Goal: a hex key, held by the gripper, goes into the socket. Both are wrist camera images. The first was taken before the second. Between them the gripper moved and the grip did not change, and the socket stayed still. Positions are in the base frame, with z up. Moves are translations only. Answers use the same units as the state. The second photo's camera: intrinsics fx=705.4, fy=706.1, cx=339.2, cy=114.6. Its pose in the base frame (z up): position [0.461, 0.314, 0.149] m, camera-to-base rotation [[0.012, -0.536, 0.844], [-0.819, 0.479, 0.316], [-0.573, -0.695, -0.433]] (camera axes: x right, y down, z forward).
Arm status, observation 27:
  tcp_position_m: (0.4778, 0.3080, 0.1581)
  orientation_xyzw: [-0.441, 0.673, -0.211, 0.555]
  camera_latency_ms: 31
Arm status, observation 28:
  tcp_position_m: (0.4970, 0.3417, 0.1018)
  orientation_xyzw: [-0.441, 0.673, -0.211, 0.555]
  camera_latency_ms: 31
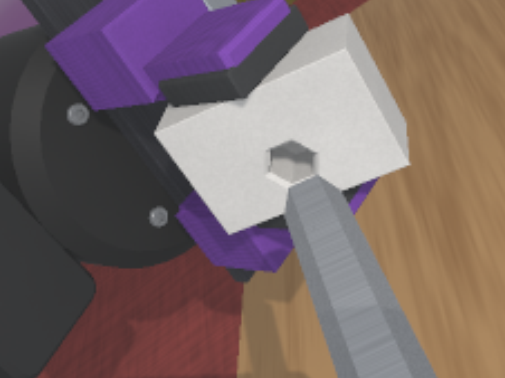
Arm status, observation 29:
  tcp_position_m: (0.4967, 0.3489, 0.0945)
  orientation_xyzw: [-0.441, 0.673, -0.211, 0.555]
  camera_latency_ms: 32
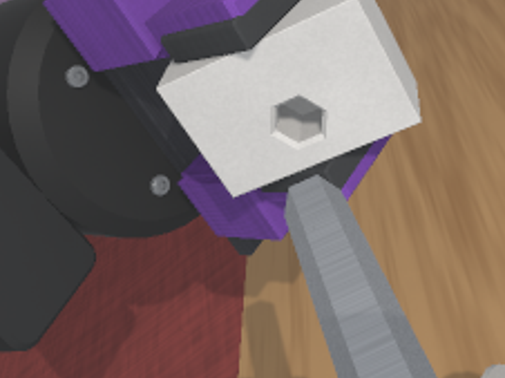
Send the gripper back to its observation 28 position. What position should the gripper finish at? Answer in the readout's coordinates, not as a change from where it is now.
(0.4970, 0.3417, 0.1018)

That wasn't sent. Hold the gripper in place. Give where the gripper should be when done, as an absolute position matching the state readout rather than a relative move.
(0.4967, 0.3489, 0.0945)
